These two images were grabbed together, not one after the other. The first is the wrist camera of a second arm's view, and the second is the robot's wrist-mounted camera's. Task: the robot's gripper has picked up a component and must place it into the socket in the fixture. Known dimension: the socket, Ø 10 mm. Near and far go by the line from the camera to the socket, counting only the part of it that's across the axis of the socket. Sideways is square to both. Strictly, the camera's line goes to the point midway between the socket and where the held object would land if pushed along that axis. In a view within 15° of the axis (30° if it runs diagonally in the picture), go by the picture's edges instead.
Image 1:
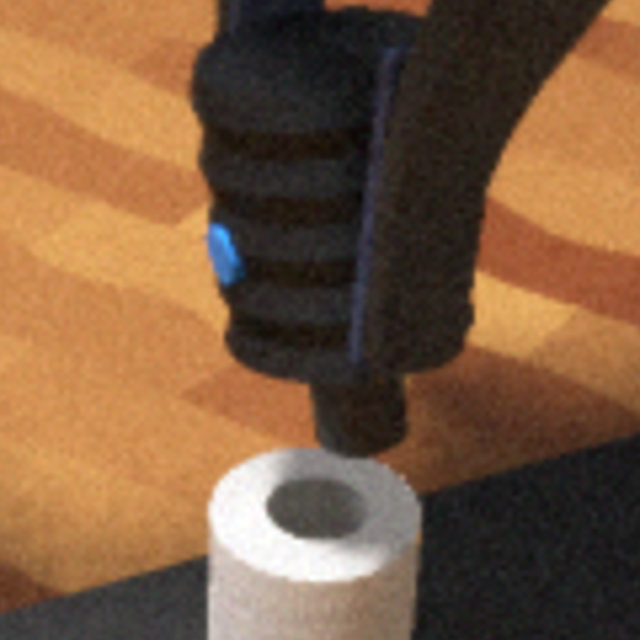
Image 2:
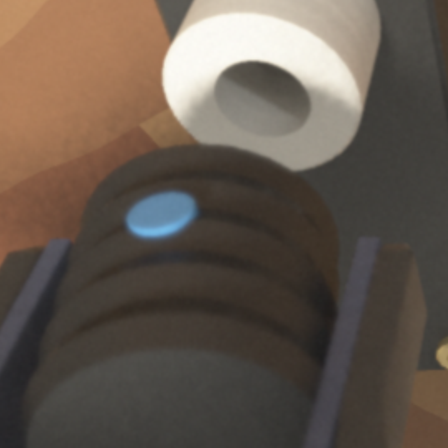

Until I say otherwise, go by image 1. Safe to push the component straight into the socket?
No. Tilt the component's tail end 9 degrees right and 6 degrees toward the camera, pivoting on its tip. Shift the component 3.9 mm left and 0.9 mm away from the camera. Then guide it straight in.
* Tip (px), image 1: [362, 435]
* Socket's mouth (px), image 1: [316, 508]
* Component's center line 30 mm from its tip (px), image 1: [326, 133]
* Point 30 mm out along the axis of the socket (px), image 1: [332, 239]
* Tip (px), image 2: [224, 179]
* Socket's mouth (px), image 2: [262, 99]
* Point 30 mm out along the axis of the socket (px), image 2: [189, 300]
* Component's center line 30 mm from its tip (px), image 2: [194, 382]
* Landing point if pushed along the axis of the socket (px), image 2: [245, 123]
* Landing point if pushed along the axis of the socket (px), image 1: [356, 516]
